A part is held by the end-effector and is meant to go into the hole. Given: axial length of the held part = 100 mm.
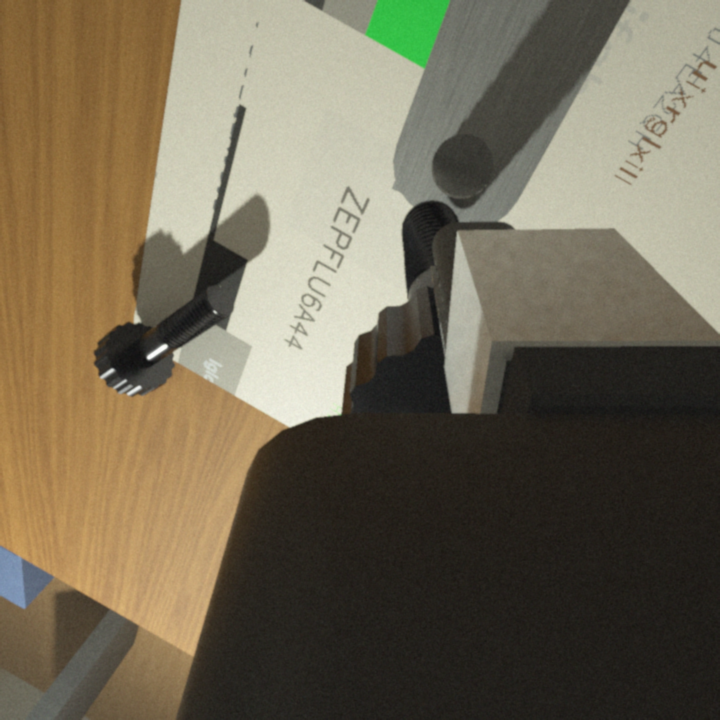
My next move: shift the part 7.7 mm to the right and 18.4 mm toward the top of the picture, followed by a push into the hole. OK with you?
Not yet. Tilt the part's back end 15° to the left and 5° toward the top of the picture, pivoting on its tip. Then make that move, and guide it straight in.

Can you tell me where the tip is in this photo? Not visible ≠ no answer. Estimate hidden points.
x=429, y=227

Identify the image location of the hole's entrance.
x=461, y=167

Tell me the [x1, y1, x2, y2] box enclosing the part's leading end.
[403, 201, 456, 251]

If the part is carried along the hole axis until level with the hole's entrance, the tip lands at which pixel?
x=434, y=219

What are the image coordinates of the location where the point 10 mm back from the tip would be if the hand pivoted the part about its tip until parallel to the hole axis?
x=424, y=235

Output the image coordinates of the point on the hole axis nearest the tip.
x=458, y=172

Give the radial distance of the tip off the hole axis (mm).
19.9
